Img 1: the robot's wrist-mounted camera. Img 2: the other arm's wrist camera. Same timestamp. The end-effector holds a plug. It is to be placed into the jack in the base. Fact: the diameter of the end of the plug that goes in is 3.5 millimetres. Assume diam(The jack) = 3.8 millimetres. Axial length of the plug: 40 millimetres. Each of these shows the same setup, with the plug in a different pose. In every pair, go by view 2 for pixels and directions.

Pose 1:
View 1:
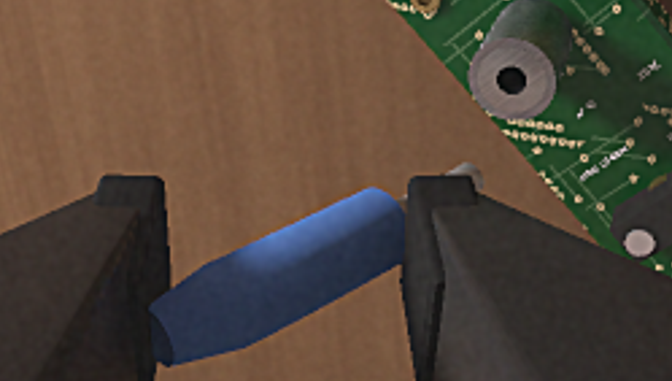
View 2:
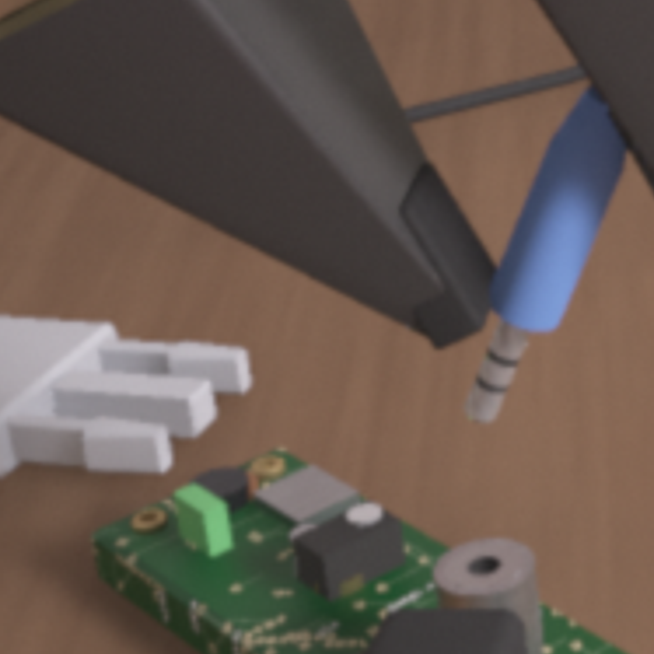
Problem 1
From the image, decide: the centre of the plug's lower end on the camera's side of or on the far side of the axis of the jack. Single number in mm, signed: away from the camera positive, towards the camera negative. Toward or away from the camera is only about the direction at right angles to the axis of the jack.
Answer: 4.0
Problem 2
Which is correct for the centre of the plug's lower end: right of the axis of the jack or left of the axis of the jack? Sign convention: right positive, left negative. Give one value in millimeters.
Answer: 1.1
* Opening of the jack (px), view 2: x=484, y=566

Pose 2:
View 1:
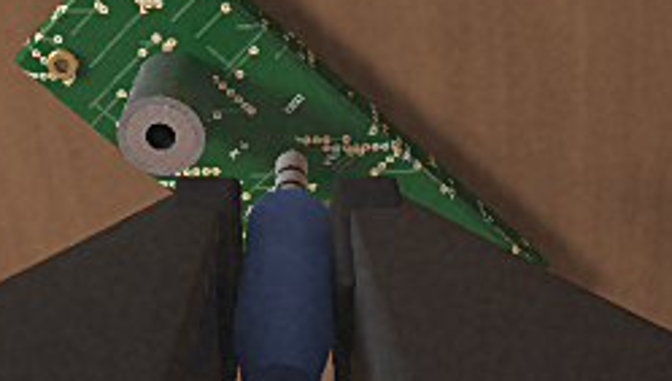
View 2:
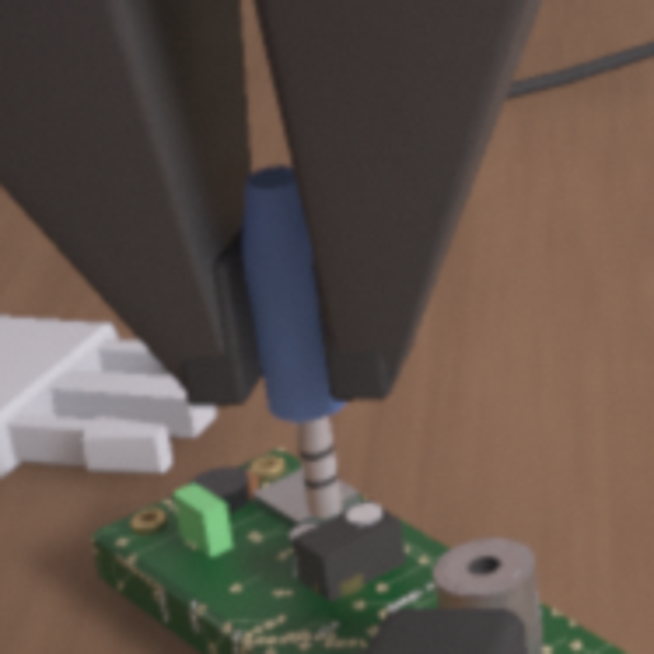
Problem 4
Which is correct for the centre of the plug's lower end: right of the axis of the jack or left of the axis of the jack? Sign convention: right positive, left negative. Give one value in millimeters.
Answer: -15.7
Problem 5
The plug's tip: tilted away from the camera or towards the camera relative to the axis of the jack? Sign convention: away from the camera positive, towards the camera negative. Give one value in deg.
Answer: 4
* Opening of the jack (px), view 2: x=484, y=566

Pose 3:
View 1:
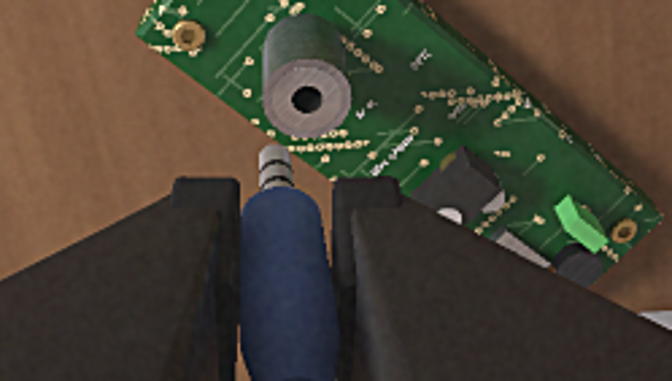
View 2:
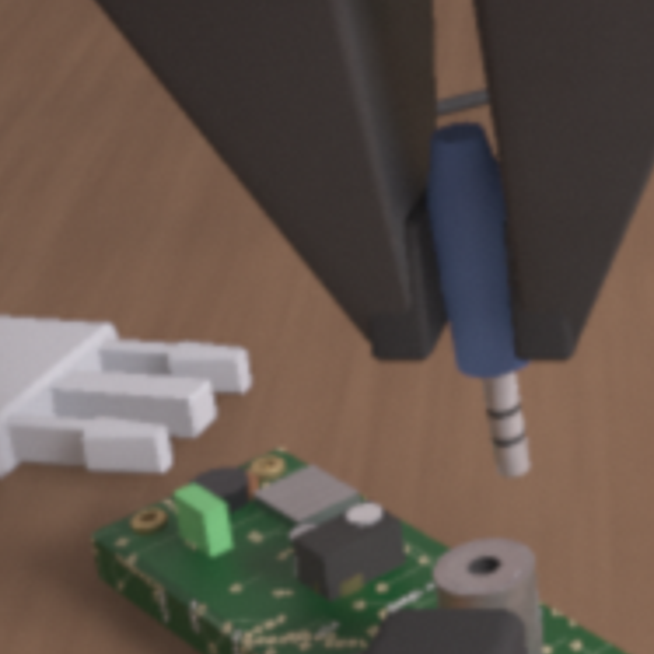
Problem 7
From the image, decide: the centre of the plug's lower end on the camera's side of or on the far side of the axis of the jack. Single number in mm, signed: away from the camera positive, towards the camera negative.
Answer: 0.5
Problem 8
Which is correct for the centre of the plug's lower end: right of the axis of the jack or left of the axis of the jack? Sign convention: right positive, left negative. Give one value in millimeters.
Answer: 4.2
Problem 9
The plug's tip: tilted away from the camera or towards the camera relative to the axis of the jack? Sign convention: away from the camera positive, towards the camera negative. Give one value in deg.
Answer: 2
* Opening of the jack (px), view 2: x=484, y=566
